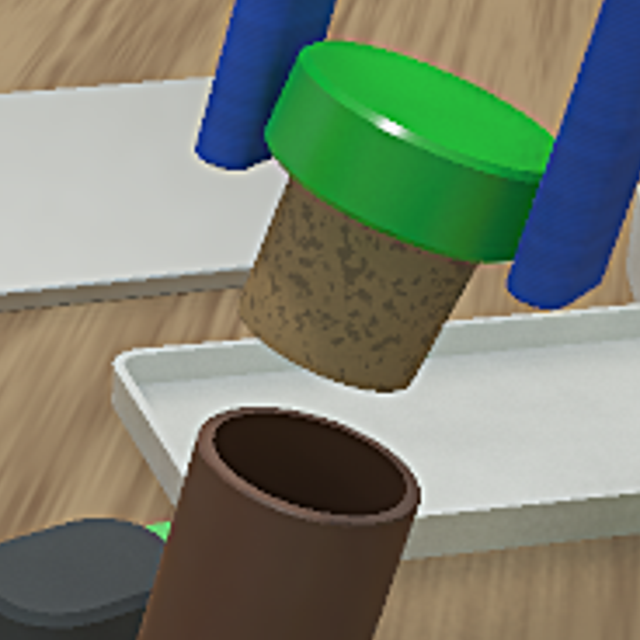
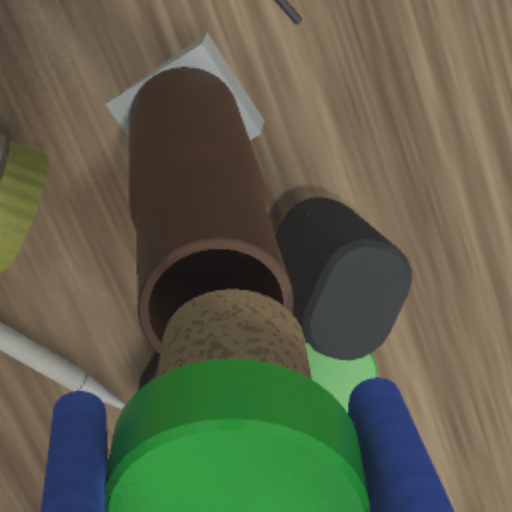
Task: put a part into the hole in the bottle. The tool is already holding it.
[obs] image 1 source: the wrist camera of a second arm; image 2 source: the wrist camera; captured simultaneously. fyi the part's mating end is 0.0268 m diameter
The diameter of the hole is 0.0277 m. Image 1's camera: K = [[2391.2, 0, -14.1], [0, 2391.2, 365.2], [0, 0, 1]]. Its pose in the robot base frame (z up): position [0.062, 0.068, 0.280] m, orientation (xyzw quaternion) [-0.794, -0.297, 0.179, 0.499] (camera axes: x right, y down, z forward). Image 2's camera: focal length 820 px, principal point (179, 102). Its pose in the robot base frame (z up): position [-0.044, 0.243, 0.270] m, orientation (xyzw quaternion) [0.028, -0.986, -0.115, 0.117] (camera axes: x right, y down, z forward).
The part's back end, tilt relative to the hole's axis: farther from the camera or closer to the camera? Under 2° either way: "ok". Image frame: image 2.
farther
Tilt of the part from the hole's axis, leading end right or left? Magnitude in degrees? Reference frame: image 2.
right, 7°
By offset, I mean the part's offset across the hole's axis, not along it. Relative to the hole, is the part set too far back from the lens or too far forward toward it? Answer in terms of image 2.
Too far forward toward the lens, 5.5 mm.
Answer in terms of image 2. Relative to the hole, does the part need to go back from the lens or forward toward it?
Back from the lens, 5.5 mm.
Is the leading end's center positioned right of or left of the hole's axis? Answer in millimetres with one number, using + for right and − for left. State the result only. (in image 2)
2.0
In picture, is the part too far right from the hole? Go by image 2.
Yes
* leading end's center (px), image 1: (325, 341)
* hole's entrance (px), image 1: (309, 462)
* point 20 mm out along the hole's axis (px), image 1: (350, 335)
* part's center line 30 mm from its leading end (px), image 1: (420, 142)
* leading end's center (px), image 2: (233, 346)
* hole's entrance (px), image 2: (216, 308)
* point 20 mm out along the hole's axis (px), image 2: (226, 372)
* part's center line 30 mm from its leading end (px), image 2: (234, 490)
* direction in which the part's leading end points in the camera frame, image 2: [0.05, -0.43, 0.90]
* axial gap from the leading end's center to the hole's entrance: 20.3 mm
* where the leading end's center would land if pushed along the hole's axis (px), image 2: (221, 283)
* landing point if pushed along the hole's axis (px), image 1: (284, 471)
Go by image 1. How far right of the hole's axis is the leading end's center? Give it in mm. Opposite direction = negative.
-2.9
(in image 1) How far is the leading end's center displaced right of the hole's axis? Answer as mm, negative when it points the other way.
-2.9
